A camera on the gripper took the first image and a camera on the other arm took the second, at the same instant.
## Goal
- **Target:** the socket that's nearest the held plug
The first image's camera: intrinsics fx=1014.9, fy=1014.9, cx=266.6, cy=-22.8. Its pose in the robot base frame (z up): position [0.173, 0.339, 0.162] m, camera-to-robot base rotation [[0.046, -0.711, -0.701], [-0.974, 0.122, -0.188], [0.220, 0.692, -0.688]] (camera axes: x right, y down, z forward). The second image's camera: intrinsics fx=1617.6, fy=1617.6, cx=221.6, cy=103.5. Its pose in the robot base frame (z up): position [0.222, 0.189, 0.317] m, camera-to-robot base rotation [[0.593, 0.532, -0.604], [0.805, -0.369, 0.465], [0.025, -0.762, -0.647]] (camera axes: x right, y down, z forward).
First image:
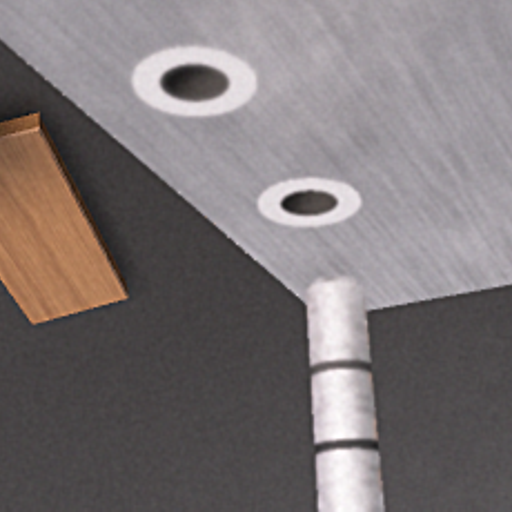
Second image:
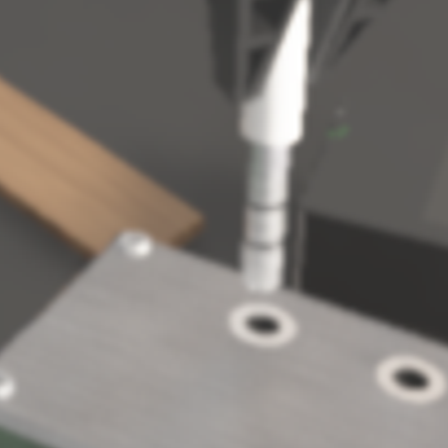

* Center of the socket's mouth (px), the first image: (309, 203)
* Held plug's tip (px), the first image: (334, 281)
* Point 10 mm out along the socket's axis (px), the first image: (312, 286)
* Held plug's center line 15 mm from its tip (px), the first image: (345, 427)
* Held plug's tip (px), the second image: (260, 285)
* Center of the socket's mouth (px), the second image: (262, 324)
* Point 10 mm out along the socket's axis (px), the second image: (270, 278)
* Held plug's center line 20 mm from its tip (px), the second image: (266, 184)
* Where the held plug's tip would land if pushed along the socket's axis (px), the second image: (253, 329)
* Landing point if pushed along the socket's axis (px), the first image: (329, 202)
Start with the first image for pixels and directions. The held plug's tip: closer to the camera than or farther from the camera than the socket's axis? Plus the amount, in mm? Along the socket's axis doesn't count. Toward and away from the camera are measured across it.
0.0 mm
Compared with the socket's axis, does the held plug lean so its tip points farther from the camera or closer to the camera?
Closer
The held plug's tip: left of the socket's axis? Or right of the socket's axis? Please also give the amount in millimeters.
2.4 mm right
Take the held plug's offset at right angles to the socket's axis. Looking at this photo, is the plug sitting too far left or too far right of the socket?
It's sitting too far right.
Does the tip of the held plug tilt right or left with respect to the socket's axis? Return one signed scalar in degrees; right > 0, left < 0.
-1
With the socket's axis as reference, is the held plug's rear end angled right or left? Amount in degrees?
1 degree right
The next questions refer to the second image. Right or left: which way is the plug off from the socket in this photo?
It's off to the left.
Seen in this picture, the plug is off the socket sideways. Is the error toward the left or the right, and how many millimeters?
Toward the left, 1.5 mm
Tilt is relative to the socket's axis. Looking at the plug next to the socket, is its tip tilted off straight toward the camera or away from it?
Its tip is tilted off toward the camera.
